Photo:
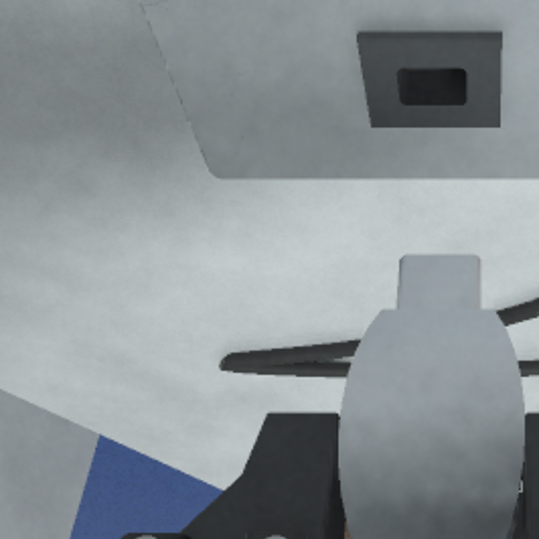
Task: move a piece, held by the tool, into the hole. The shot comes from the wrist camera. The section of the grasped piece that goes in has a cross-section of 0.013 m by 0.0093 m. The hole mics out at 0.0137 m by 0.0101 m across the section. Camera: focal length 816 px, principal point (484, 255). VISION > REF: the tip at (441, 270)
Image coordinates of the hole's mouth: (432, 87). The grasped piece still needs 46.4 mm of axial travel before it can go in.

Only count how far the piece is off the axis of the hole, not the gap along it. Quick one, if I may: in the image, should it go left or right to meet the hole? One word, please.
left
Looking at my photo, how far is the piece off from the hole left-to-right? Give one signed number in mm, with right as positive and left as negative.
+3.0 mm
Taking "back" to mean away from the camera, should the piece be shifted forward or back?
back
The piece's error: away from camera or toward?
Toward the camera.
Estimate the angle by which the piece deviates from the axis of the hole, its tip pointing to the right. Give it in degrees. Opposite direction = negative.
0
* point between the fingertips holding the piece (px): (434, 434)
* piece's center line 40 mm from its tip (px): (432, 518)
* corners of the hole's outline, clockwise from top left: (395, 67), (466, 67), (467, 105), (400, 105)
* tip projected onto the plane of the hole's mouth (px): (448, 72)
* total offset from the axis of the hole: 5.1 mm
